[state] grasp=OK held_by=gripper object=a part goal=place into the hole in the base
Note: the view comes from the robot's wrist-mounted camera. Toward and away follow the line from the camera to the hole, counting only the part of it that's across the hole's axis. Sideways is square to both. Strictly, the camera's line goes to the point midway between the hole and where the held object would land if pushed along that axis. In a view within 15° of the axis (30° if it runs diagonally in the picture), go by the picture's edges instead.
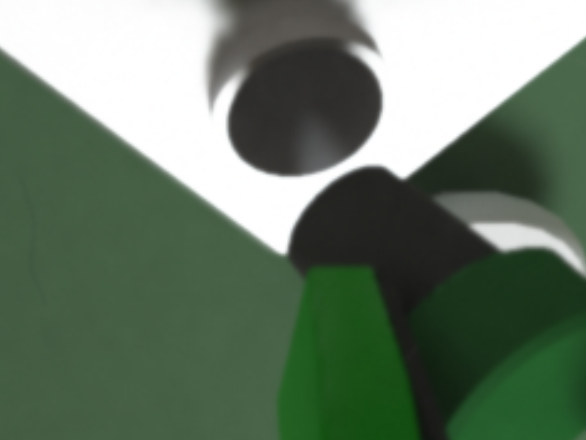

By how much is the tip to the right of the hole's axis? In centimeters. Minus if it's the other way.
0.04
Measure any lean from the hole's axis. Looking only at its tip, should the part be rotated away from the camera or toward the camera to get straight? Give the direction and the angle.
Away from the camera, 14°
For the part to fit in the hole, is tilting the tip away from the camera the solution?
Yes
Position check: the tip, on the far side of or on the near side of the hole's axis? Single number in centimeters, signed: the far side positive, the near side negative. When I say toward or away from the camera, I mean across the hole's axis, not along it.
0.31
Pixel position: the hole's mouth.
[304, 115]
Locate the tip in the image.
[341, 217]
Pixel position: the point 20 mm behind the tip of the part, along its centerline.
[462, 333]
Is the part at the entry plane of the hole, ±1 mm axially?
No
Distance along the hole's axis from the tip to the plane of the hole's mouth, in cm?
1.57 cm
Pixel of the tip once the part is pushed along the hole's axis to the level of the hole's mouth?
[314, 134]
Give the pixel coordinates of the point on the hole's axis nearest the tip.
[331, 198]
